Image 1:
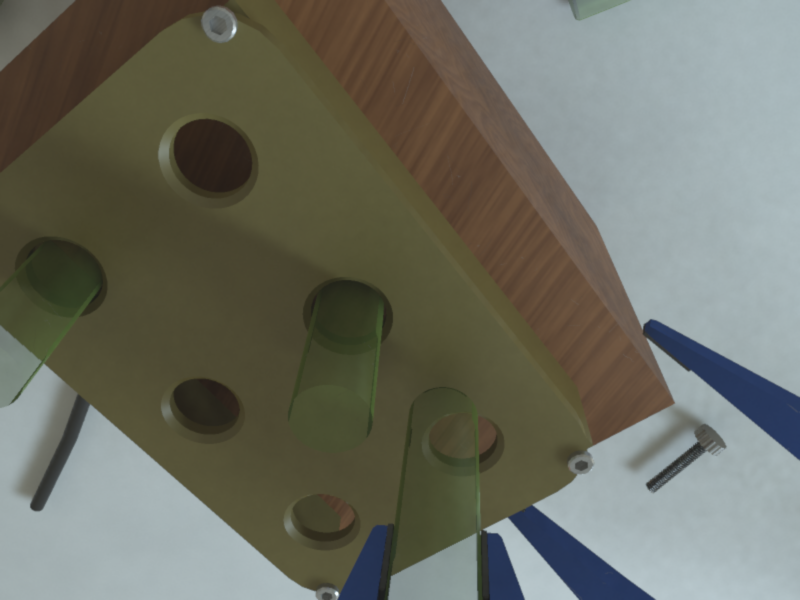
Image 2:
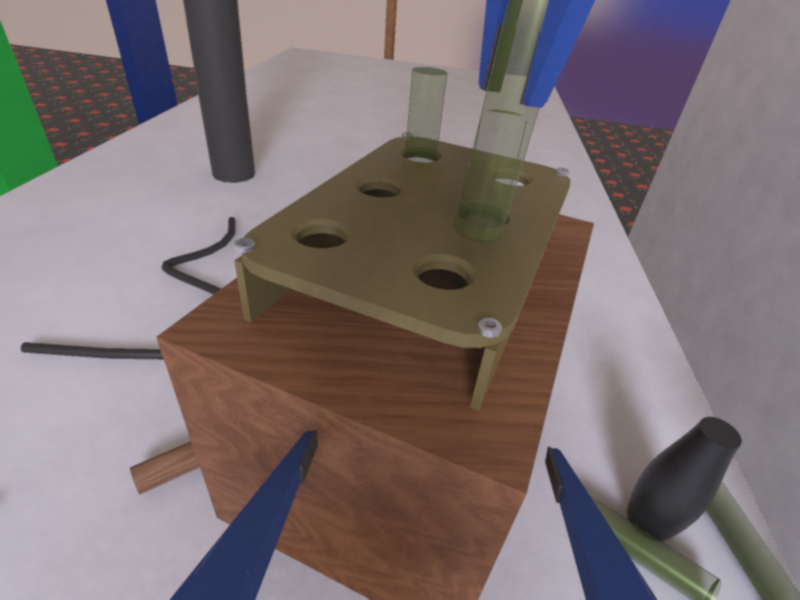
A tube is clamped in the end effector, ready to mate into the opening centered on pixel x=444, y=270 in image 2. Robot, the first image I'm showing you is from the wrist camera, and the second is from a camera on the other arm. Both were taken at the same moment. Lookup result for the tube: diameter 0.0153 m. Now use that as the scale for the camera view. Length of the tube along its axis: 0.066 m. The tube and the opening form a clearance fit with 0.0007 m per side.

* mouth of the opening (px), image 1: (463, 444)
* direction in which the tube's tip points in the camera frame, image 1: [0.08, -0.38, 0.92]
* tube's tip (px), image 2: (477, 232)
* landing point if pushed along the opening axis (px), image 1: (442, 394)
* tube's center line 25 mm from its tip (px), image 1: (439, 481)
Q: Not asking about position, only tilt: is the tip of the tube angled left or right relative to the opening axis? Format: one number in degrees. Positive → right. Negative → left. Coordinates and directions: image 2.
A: -4
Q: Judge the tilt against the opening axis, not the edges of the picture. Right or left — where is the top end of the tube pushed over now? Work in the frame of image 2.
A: It is pushed over to the right.
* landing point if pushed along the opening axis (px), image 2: (472, 253)
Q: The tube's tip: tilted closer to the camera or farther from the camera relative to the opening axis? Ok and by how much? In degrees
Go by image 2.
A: 7 degrees closer
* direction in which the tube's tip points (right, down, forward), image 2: [-0.17, 0.83, 0.53]
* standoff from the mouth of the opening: 7.7 mm
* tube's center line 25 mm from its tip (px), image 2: (498, 154)
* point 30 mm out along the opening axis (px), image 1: (468, 539)
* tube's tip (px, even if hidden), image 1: (443, 415)
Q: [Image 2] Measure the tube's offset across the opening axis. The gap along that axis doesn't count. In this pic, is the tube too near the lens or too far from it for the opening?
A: Too far
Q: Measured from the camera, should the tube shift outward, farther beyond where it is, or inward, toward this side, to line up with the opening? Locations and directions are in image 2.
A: Inward
